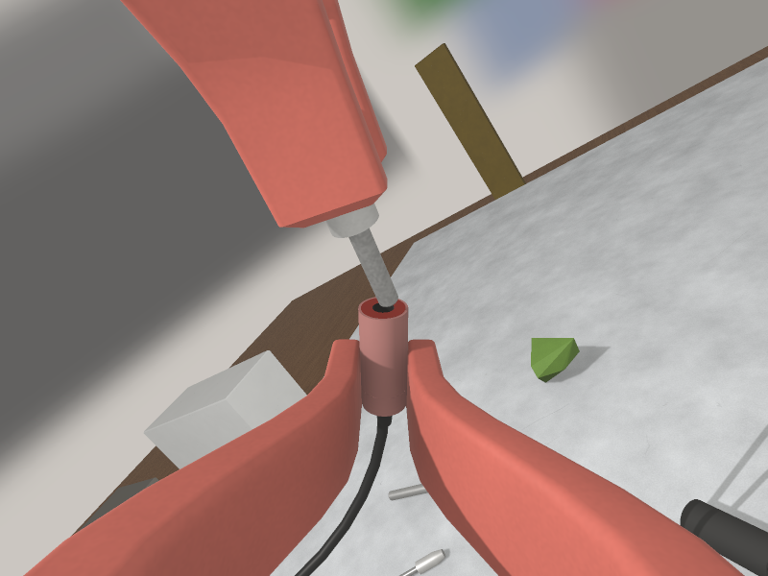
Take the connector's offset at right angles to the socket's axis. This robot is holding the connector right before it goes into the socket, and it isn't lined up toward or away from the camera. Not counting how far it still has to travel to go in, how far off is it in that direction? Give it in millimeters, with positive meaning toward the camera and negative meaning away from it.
+3 mm
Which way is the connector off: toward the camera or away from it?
Toward the camera, 3 mm.
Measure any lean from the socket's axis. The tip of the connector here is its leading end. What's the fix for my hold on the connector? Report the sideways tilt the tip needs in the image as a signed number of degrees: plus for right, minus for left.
-19°
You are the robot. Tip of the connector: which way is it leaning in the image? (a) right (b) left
a
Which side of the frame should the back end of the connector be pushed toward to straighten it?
Right
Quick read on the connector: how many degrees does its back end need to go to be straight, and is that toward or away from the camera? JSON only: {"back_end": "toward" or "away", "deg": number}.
{"back_end": "away", "deg": 9}
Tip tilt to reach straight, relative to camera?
9° toward the camera.
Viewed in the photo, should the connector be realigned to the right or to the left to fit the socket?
Left
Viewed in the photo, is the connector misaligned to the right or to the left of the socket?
Right
